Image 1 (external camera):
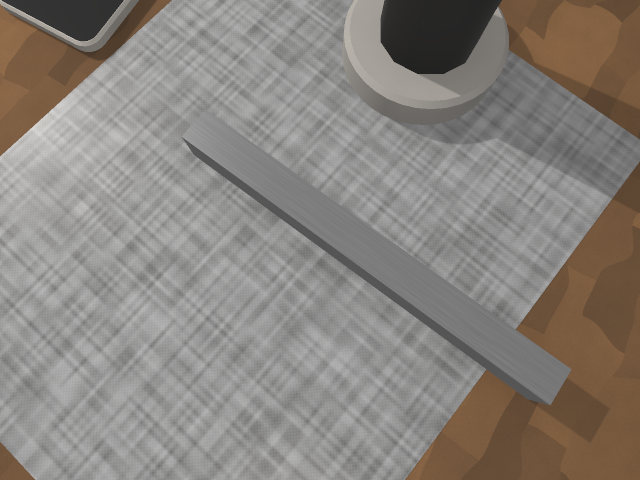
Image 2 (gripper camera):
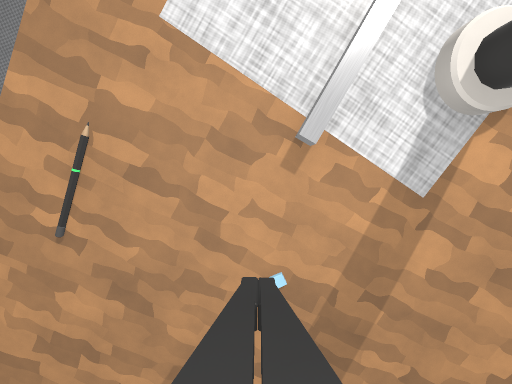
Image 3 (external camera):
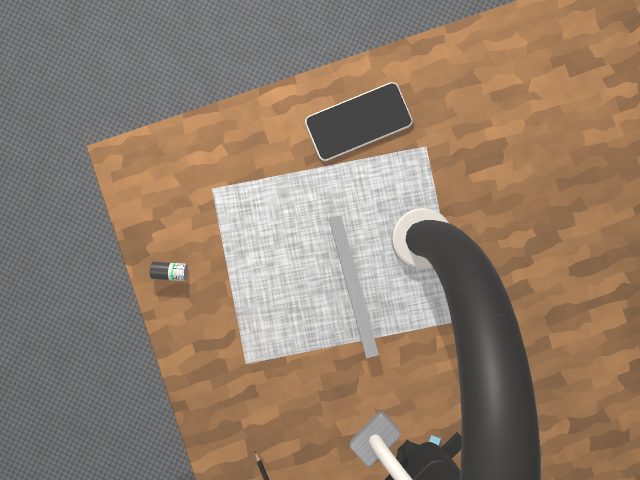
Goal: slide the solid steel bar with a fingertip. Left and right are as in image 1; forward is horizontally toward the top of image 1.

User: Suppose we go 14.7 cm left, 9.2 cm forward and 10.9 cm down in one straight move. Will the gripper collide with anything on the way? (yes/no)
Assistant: yes
